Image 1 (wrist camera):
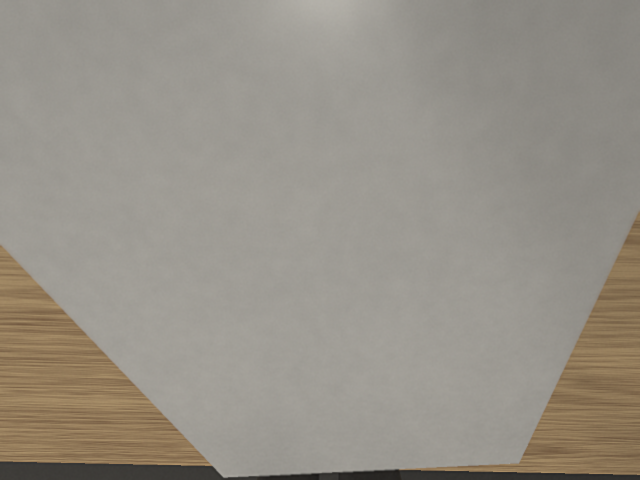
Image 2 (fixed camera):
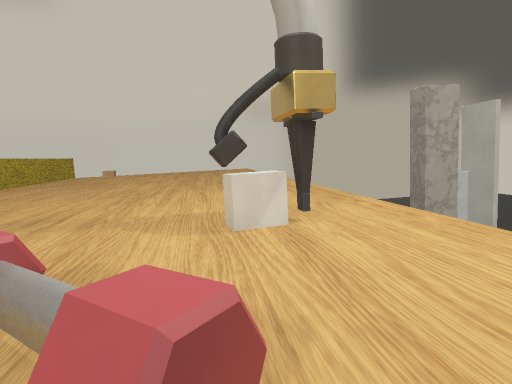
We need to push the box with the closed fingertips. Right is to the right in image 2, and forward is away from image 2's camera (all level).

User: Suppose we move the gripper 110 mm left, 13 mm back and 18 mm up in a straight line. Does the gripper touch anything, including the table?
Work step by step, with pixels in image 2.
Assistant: Path of the gripper's tip: (303, 210) to (205, 201)
Height above the table: 12 mm to 30 mm
After 18 mm, a finger hits the box at (284, 171).
Answer: Yes
